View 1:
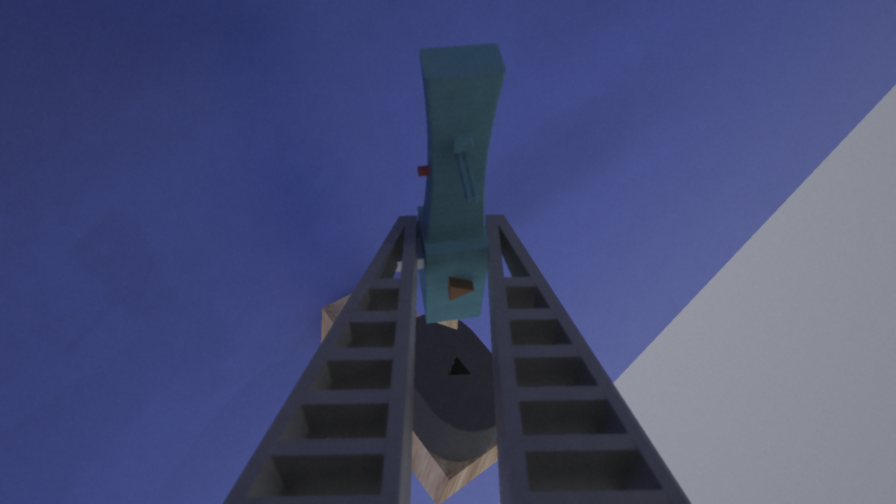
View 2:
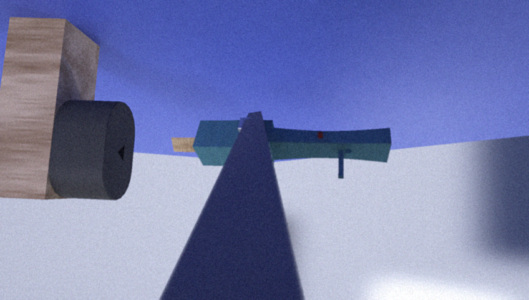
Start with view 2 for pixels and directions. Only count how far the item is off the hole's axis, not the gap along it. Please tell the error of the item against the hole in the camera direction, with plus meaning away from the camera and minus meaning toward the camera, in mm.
-4.5 mm
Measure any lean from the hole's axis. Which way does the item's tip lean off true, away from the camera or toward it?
Away
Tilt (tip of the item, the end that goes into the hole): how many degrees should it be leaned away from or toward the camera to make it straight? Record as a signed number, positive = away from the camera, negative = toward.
-10°
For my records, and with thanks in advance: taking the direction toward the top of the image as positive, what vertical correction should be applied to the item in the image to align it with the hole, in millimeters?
-4.6 mm
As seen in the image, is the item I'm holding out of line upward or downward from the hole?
upward
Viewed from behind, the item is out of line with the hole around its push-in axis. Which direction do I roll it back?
Counterclockwise
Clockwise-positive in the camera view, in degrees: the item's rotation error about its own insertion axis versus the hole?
28°
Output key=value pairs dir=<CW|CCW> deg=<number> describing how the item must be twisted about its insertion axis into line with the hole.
dir=CCW deg=28
